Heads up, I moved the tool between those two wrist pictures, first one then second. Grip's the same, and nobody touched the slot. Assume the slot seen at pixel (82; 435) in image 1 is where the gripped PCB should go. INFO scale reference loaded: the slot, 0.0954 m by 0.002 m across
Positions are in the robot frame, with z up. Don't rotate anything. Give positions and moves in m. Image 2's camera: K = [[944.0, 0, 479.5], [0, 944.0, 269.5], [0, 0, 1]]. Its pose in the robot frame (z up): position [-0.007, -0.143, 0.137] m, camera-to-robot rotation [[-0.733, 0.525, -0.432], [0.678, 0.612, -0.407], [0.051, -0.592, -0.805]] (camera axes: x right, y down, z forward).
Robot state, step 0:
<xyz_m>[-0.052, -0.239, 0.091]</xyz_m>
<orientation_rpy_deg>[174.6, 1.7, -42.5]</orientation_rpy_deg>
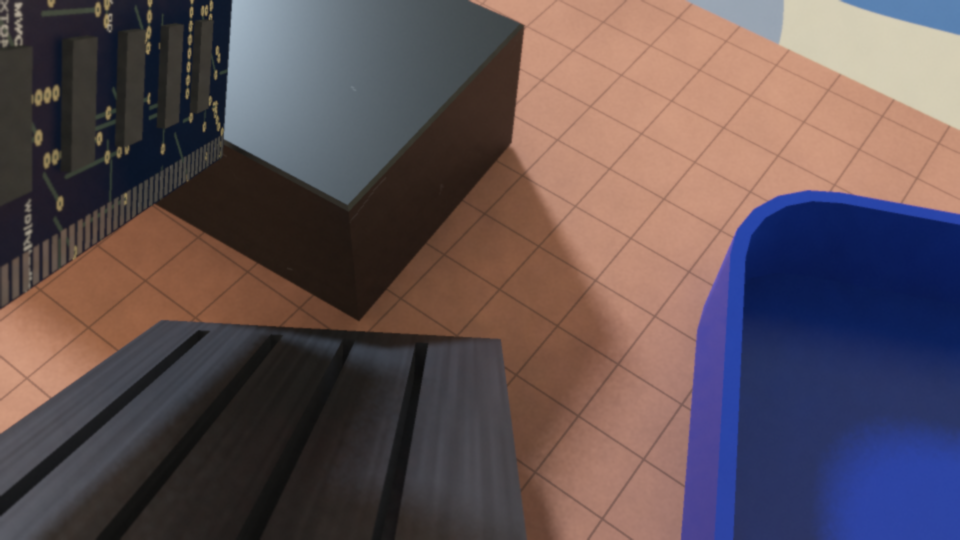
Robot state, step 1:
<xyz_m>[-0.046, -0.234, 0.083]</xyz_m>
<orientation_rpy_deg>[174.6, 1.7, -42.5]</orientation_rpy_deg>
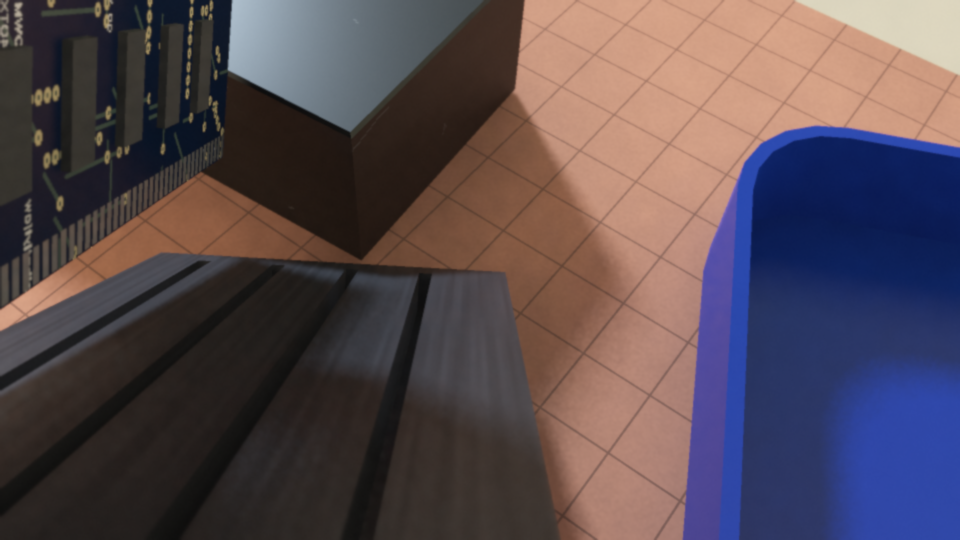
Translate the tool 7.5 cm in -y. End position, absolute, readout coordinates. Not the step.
[-0.046, -0.309, 0.083]
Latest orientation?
[174.6, 1.7, -42.5]
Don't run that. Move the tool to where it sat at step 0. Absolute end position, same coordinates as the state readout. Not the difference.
[-0.052, -0.239, 0.091]
